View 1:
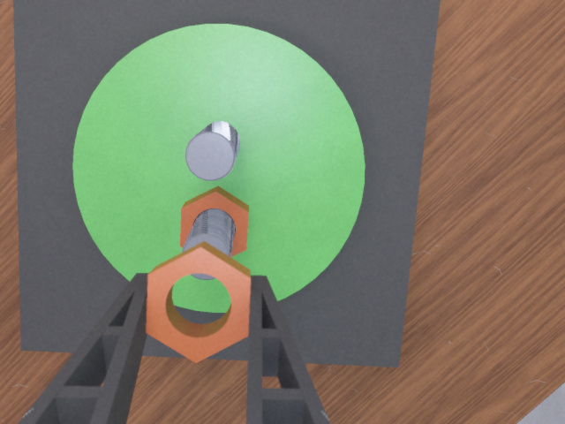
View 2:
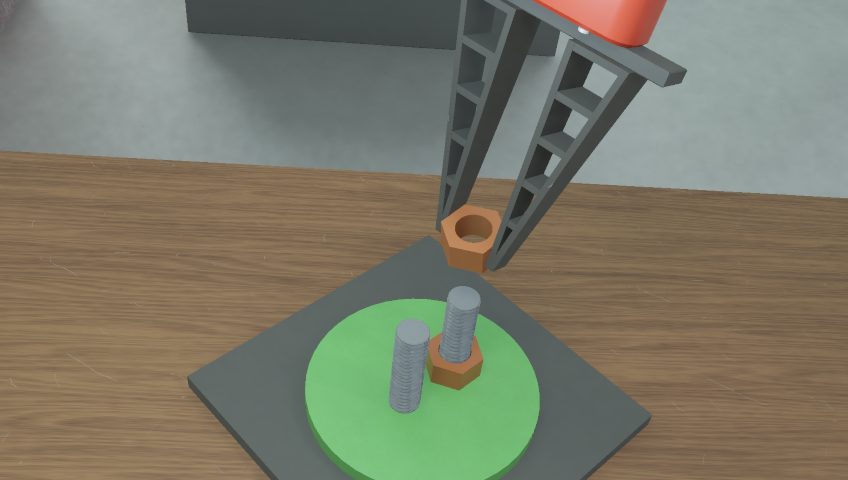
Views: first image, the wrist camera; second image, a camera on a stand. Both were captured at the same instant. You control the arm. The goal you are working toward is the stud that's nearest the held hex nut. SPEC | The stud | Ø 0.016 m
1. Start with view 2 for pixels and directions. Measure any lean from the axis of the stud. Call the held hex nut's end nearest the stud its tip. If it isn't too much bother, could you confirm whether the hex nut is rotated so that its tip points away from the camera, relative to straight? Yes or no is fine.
Yes
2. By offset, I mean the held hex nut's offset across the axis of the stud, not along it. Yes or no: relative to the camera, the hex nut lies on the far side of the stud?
Yes
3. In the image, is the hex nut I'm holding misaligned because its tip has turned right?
Yes
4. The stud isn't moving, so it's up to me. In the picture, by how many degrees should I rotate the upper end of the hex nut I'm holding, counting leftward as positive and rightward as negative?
-5°
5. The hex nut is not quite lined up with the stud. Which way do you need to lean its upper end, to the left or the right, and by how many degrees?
To the right, 5°
